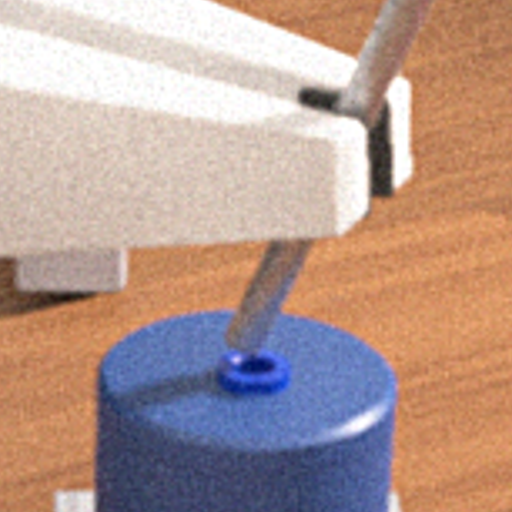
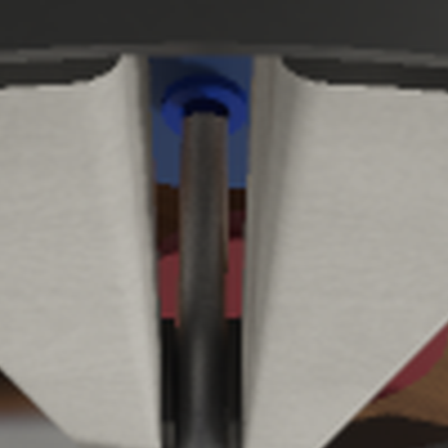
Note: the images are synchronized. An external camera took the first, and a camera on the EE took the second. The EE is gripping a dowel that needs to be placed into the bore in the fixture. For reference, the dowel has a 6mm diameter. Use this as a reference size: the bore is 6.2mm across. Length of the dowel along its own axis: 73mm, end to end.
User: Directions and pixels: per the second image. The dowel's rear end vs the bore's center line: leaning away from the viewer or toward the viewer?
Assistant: Away

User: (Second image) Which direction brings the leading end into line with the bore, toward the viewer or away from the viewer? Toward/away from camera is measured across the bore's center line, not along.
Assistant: Away
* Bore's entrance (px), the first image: [253, 365]
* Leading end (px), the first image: [242, 342]
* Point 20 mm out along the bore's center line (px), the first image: [259, 242]
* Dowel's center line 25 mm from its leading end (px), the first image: [306, 213]
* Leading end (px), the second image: [204, 122]
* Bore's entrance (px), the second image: [204, 114]
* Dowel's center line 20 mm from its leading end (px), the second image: [202, 271]
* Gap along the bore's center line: 3 mm
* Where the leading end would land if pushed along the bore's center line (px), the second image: [204, 104]
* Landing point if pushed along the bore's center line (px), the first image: [242, 362]
